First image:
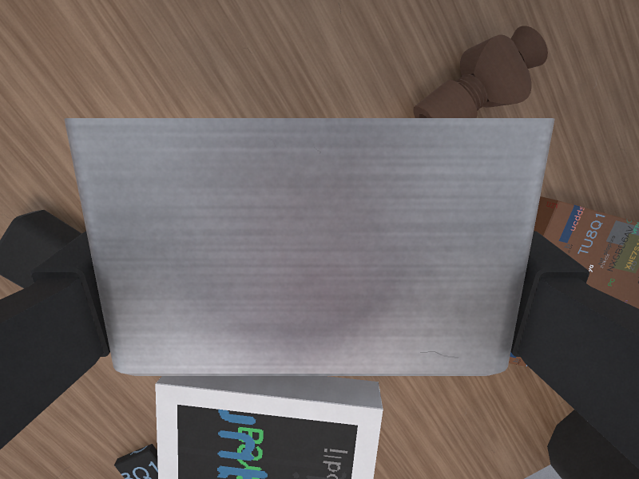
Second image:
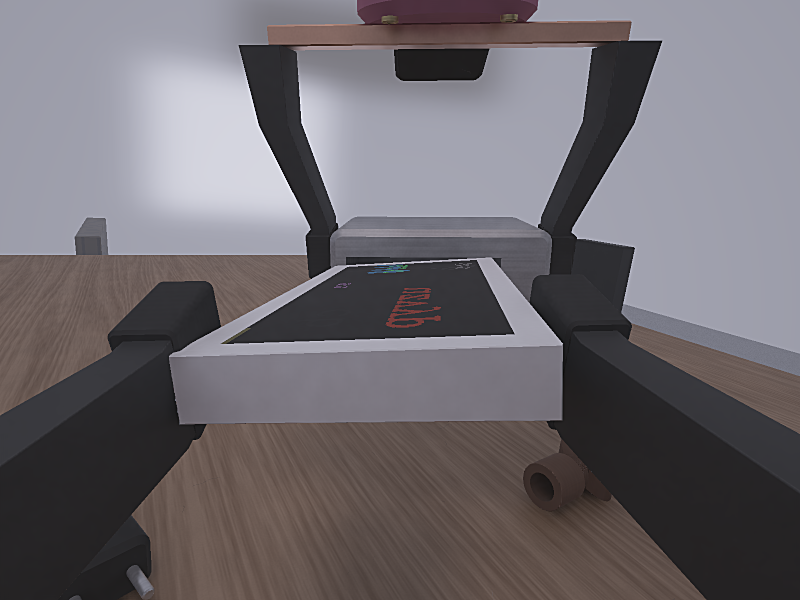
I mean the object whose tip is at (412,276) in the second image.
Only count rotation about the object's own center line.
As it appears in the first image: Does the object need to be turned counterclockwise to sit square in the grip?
Yes

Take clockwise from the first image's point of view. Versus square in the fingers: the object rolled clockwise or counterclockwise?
Clockwise

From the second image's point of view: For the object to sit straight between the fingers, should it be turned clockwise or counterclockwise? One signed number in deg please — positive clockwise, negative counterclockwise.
3

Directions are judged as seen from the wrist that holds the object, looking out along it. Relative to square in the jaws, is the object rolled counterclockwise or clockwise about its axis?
Counterclockwise
